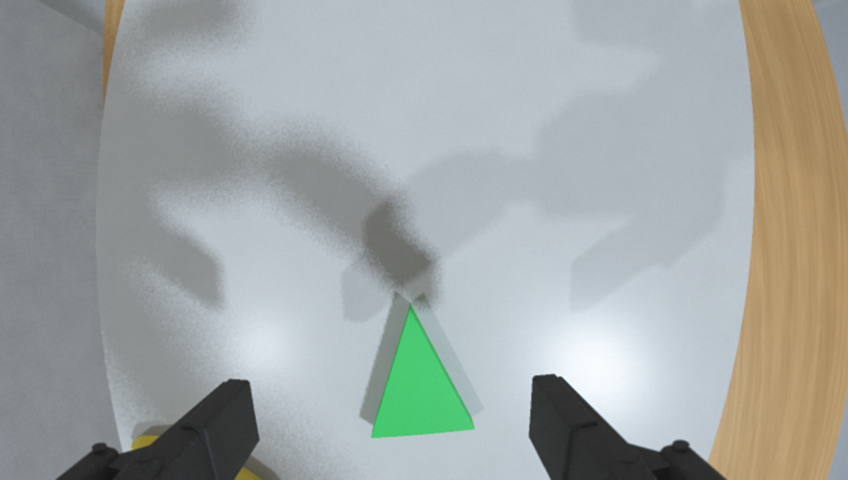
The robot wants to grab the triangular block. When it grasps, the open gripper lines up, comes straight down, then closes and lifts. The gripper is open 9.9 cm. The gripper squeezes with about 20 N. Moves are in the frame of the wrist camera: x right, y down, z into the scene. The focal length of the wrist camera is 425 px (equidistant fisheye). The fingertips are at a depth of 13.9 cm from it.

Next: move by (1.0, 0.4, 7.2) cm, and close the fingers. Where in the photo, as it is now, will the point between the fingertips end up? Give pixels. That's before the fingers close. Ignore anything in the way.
(419, 367)

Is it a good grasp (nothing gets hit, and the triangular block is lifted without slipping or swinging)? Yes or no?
Yes

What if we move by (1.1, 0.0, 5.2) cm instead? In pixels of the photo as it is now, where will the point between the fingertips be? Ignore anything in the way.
(422, 371)
